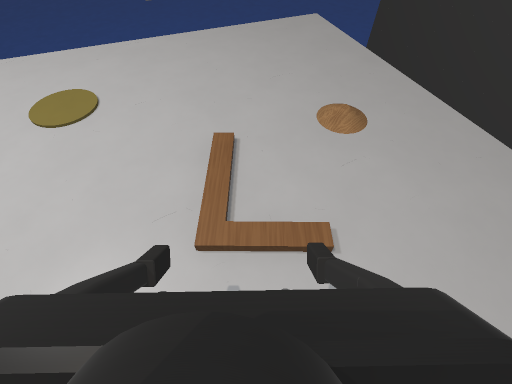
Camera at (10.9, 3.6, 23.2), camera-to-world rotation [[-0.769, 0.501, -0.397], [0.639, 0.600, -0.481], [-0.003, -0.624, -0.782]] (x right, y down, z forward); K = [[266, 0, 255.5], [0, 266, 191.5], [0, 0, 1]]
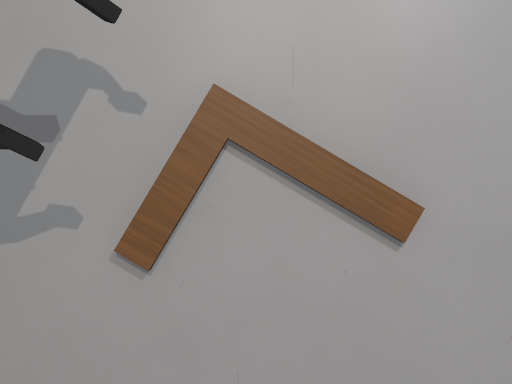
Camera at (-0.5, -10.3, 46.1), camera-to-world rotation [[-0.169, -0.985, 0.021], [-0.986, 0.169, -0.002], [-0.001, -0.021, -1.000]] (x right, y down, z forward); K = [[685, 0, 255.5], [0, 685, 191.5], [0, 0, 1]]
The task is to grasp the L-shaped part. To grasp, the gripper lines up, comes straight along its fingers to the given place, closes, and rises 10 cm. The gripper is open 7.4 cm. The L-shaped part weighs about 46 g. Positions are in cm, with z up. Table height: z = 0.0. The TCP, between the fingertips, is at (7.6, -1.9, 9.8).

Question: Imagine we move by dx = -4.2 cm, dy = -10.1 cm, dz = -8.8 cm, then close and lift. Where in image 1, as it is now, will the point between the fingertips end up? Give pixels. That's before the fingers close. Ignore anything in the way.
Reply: (216, 199)

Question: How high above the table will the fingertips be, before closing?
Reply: 1.0 cm

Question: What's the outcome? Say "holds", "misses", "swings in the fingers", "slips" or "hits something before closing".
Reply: holds

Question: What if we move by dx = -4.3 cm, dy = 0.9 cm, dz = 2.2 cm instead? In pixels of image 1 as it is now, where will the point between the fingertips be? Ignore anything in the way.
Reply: (311, 199)

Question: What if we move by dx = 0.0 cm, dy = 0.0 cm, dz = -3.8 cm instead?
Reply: (241, 280)

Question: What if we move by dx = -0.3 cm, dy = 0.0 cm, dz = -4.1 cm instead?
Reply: (245, 279)

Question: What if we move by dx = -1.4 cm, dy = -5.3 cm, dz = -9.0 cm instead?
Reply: (221, 248)
